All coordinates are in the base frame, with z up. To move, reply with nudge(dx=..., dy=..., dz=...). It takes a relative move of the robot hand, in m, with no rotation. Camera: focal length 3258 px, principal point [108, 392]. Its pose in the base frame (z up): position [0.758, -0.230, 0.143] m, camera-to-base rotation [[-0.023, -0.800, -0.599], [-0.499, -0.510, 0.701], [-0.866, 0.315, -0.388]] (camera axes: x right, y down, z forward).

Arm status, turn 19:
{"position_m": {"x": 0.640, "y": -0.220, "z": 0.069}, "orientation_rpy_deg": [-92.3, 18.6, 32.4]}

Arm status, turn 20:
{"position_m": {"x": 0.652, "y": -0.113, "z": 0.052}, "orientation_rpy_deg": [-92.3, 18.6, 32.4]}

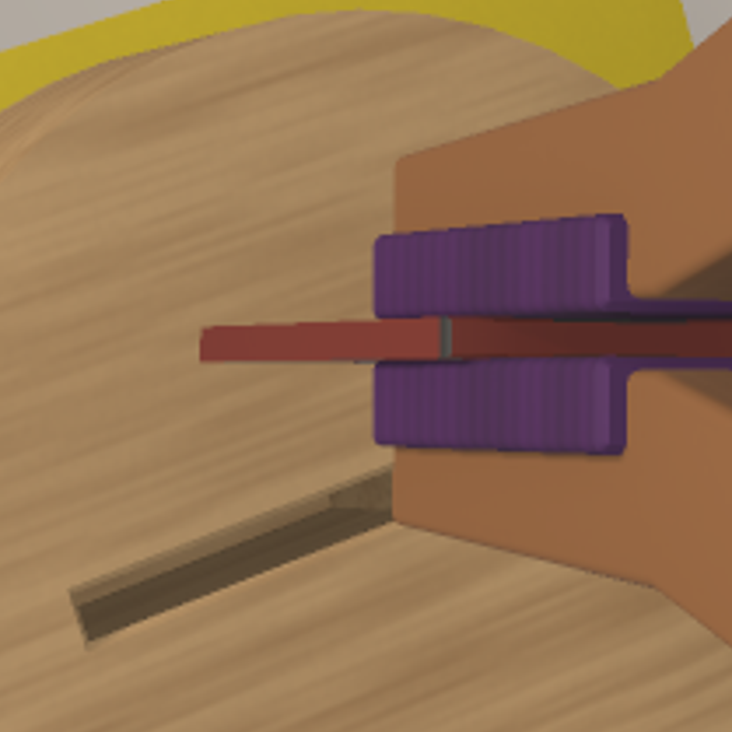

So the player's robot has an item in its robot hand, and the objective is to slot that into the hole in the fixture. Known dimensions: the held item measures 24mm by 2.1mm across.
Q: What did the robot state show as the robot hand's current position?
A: {"x": 0.652, "y": -0.113, "z": 0.052}
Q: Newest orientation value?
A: [-92.3, 18.6, 32.4]
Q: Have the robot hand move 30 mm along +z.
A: nudge(dx=0.000, dy=0.000, dz=0.030)
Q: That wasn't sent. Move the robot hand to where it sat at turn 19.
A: nudge(dx=-0.012, dy=-0.107, dz=0.017)
